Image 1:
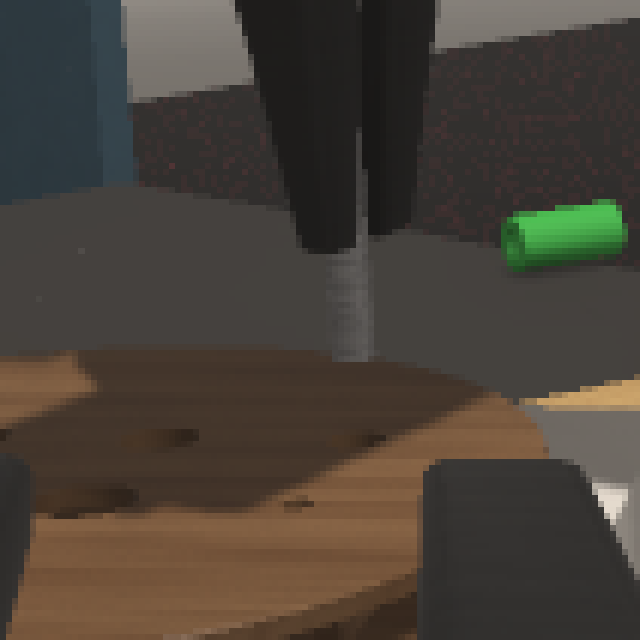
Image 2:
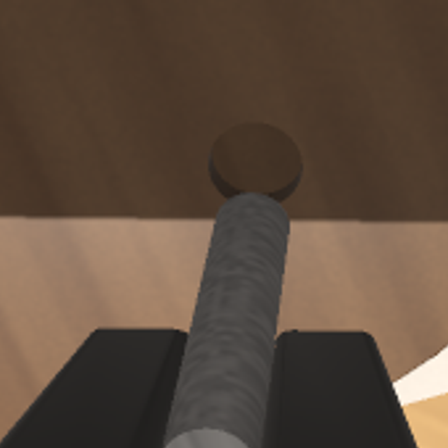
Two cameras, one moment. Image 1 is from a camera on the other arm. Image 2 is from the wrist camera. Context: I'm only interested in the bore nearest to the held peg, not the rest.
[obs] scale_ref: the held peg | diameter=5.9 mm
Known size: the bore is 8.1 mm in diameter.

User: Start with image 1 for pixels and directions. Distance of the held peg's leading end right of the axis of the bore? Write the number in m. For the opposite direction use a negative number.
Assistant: 0.000
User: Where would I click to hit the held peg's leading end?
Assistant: (354, 357)
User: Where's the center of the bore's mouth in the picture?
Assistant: (356, 440)
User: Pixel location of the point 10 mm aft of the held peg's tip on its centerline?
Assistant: (348, 284)
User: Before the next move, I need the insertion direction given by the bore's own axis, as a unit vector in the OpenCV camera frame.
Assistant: [0.06, 0.99, 0.14]
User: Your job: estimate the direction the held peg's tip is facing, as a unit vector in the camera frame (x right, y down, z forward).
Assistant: [0.06, 0.99, 0.15]
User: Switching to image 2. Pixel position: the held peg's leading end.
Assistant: (252, 226)
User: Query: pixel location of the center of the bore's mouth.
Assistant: (255, 165)
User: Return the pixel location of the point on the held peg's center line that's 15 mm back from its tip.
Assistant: (234, 324)
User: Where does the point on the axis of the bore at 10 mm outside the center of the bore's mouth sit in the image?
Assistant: (245, 218)
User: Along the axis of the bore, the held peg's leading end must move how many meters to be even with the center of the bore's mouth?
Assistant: 0.011 m
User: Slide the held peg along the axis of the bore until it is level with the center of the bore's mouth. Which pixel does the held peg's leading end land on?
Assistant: (262, 167)
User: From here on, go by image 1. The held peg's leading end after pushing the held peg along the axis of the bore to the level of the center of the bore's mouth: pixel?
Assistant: (359, 439)
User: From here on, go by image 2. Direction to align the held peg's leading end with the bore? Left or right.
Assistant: Left
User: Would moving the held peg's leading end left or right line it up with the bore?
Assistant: Left
